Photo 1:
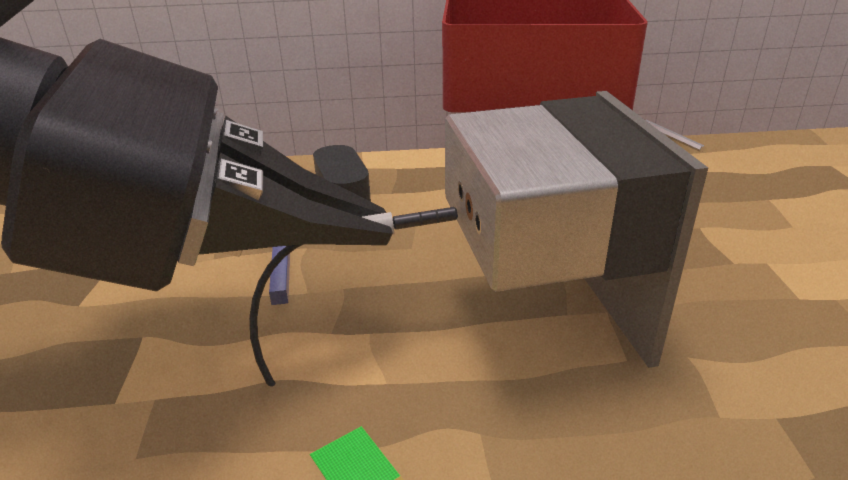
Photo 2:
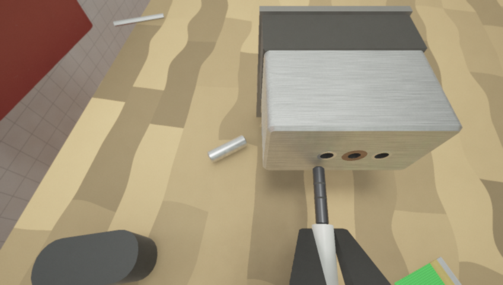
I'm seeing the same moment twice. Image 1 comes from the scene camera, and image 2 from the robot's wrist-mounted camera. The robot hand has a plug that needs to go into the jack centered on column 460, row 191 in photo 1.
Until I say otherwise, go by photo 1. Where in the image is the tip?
(456, 213)
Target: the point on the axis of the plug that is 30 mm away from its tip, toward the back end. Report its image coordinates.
(392, 223)
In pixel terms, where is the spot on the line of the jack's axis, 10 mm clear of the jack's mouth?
(439, 194)
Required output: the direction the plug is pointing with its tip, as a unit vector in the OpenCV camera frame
[0.98, -0.16, 0.08]
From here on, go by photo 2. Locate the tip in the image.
(318, 167)
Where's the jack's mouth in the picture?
(326, 155)
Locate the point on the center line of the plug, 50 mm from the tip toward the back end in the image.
(325, 271)
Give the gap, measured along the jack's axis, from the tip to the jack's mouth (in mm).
1 mm
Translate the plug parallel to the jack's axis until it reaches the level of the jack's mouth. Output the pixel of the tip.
(317, 165)
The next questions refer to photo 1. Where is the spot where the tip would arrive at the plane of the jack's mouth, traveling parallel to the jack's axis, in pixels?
(459, 212)
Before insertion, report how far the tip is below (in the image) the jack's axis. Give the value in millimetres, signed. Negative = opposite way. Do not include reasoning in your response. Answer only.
10
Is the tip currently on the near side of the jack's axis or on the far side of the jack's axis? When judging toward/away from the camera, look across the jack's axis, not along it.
far side
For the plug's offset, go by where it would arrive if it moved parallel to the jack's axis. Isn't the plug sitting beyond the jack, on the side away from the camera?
Yes
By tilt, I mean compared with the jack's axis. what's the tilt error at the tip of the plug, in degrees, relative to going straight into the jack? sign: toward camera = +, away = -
+5°
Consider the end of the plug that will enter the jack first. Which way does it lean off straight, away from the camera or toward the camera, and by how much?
Toward the camera, 5°
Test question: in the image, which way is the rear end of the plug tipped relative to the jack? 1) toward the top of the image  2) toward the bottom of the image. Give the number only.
2
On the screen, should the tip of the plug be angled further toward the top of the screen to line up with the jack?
No
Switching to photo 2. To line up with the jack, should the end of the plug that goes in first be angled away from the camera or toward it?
away
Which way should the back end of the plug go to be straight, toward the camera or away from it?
Toward the camera, by 3°.
